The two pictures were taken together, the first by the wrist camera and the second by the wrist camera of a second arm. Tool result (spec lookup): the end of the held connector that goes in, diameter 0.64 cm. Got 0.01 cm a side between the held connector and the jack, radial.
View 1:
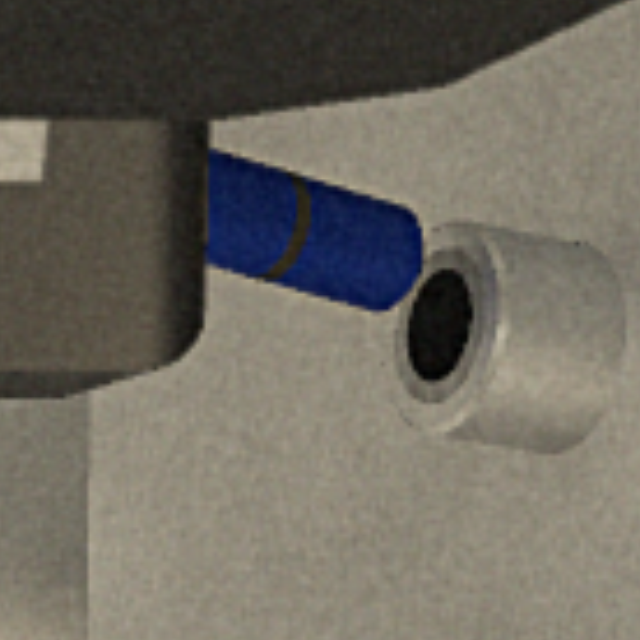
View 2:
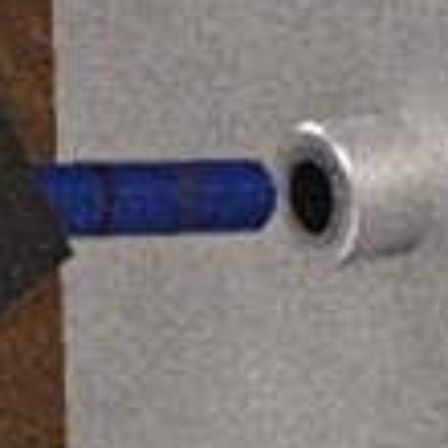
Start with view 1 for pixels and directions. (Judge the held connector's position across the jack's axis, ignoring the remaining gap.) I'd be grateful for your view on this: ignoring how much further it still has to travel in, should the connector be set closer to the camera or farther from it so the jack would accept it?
closer

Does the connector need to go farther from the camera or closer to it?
Closer to the camera, by 1.3 mm.

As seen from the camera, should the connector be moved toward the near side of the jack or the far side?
near

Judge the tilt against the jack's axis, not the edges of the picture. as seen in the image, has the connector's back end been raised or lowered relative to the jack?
it's been raised.

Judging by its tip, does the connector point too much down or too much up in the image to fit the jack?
down

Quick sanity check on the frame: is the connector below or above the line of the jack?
Above

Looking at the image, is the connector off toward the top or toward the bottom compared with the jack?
It's off toward the top of the image.

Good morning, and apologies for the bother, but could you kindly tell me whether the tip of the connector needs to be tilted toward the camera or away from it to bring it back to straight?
Toward

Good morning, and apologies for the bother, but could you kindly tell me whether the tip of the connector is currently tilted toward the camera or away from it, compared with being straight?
Away
